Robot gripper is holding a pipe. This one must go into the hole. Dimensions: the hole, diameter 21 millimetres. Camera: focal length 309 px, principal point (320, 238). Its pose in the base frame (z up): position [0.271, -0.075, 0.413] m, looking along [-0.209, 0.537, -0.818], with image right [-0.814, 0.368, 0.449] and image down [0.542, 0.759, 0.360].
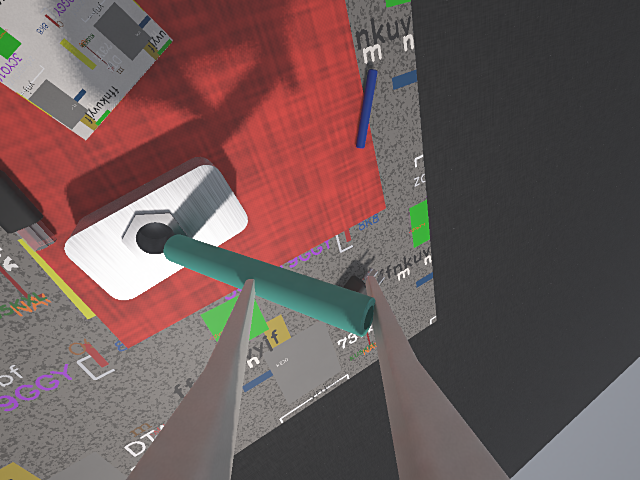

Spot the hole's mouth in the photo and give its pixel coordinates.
(155, 238)
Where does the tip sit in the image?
(176, 248)
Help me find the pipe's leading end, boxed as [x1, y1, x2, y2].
[163, 234, 188, 262]
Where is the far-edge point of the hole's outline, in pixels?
(157, 254)
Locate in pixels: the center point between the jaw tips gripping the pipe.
(311, 282)
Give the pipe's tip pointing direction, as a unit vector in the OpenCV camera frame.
[-0.87, -0.22, 0.45]
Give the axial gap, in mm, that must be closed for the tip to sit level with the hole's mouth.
4.9 mm
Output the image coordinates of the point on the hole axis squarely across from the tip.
(156, 241)
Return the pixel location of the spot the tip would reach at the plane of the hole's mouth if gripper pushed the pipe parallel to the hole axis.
(176, 245)
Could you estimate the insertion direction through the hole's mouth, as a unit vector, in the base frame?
[0.00, 0.00, -1.00]
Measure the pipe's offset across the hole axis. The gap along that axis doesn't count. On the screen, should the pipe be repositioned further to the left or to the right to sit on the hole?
It should be repositioned further to the left.
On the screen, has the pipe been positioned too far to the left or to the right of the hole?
It has been positioned too far to the right.
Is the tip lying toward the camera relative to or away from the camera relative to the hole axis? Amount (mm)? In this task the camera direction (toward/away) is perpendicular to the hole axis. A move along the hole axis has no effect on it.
away, 5.6 mm
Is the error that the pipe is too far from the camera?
Yes
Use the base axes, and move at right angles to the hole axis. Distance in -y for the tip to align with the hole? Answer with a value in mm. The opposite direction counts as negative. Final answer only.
10.1
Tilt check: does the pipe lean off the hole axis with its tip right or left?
left
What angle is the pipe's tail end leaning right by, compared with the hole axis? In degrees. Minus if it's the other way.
33
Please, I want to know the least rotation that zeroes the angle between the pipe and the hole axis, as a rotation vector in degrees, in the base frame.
[15, 30, 0]
